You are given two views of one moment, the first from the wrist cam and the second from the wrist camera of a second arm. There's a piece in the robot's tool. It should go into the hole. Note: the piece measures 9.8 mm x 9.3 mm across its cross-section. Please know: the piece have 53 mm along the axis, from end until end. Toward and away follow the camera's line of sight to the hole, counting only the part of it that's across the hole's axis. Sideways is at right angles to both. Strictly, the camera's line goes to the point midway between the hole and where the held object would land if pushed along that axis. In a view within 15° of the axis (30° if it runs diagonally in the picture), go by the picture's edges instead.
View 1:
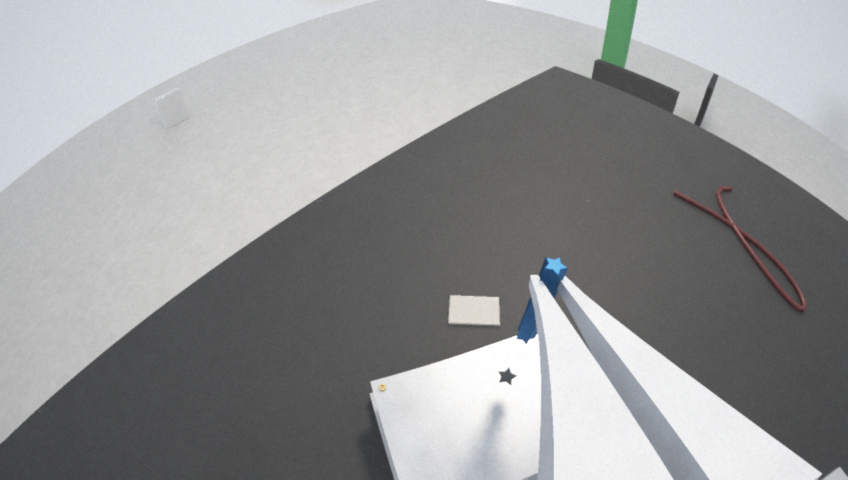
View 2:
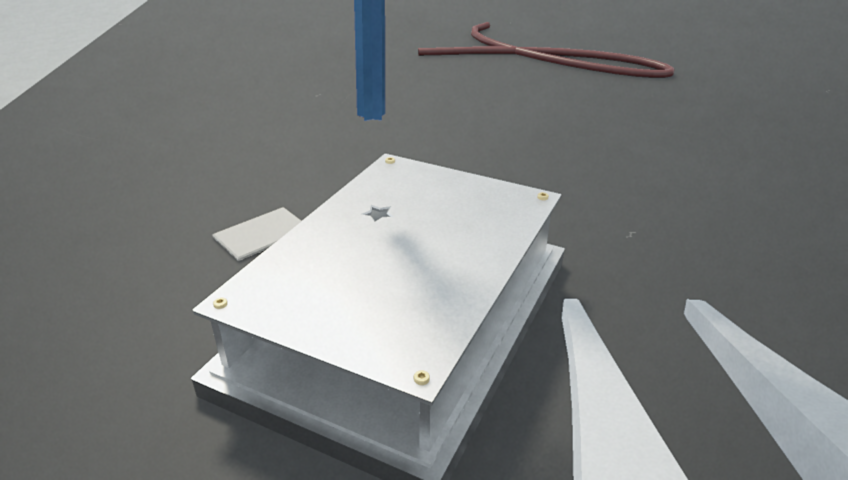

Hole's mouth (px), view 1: x=507, y=376
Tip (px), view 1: x=524, y=336
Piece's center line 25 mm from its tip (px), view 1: x=537, y=307
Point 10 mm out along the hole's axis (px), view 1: x=509, y=368
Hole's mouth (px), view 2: x=378, y=212
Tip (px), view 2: x=371, y=117
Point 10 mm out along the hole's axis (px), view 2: x=377, y=188
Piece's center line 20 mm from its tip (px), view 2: x=370, y=58
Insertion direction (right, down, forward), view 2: [-0.01, 0.83, 0.56]
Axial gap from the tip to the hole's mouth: 0.033 m
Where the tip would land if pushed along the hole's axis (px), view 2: x=375, y=201
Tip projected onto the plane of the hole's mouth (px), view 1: x=513, y=364
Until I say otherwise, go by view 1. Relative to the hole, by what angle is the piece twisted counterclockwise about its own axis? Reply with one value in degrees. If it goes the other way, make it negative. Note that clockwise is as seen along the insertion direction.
-17
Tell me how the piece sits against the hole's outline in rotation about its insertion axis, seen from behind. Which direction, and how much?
Clockwise, 17 degrees
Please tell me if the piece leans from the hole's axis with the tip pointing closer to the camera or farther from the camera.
Closer
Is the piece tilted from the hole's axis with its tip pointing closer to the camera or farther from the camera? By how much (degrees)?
2° closer
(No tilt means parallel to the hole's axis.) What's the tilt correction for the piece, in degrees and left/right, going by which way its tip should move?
2° right
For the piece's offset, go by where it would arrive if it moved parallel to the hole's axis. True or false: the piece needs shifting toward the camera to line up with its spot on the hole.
True
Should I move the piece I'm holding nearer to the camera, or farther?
I should move it nearer.
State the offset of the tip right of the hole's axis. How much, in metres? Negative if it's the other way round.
0.001
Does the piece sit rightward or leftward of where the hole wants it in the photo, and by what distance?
Rightward, 1 mm
